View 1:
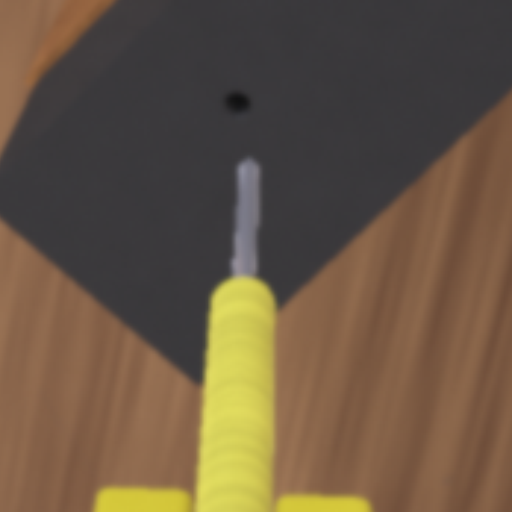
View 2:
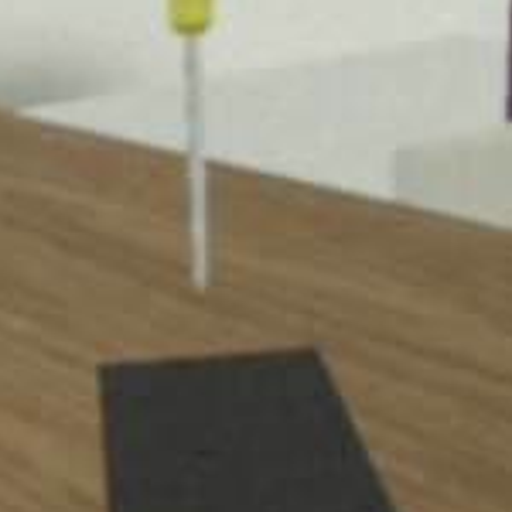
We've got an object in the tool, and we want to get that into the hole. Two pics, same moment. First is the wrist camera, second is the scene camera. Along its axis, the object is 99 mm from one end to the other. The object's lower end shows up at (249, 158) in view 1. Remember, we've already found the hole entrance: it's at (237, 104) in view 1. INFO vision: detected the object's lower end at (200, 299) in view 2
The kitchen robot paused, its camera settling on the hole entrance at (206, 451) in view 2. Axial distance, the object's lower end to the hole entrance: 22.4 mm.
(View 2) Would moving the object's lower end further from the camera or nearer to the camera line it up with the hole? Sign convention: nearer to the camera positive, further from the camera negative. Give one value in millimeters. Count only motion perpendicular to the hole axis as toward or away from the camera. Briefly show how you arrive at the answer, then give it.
View 2: leading end at (200, 299), hole at (206, 451)
View 1: leading end at (249, 158), hole at (237, 104)
Let g be the gap along the axis, d the offset away from view 2's camera, and s the offset to the right in view 2
s ≈ 0.5 mm
In view 2 it looks 22.5 mm out along the axis: 0.93 g + 0.38 d = 22.5
In view 1 it looks 5.9 mm out along the axis: 0.41 g - 0.77 d + 0.49 s = 5.9
Solving: g = 22.3 mm, d = 4.5 mm
Answer: 4.5

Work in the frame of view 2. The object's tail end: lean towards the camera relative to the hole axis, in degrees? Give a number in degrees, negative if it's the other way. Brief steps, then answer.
If it were straight, the object would be seen about 73° from end-on
It's seen about 78° from end-on
Its tail end leans 78 - 73 = 5° further from the camera, so its leading end points nearer to the camera
Answer: -5
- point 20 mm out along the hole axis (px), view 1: (221, 170)
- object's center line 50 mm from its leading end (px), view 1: (240, 360)
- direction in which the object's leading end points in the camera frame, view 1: [0.01, -0.25, 0.97]
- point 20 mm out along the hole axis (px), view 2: (198, 325)
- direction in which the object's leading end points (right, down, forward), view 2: [0.03, 0.92, 0.40]
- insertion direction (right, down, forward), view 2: [0.05, 0.88, 0.48]
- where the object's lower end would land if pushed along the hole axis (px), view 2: (208, 440)
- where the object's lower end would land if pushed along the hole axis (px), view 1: (265, 85)

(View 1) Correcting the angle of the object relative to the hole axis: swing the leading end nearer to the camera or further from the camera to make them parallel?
nearer
